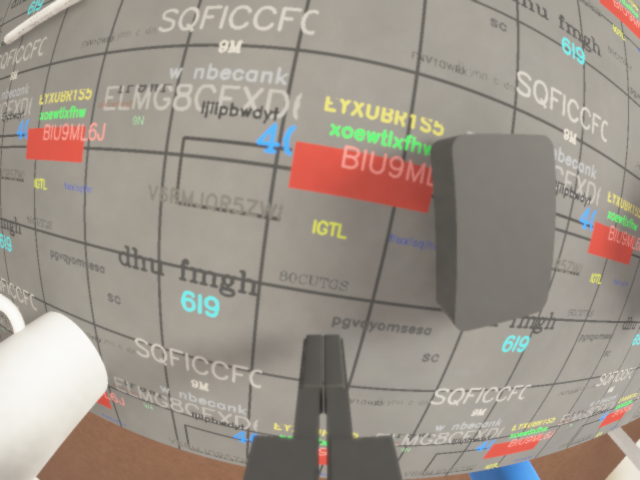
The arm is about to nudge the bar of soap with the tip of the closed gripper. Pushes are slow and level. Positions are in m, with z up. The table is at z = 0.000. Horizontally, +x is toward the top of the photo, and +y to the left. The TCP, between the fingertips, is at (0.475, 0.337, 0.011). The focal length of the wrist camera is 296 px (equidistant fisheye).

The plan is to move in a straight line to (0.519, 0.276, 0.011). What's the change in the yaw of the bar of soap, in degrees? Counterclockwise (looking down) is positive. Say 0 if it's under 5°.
0

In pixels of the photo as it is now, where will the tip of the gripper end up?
(465, 251)

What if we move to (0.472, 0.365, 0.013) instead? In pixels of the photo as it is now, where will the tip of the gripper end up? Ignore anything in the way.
(261, 352)
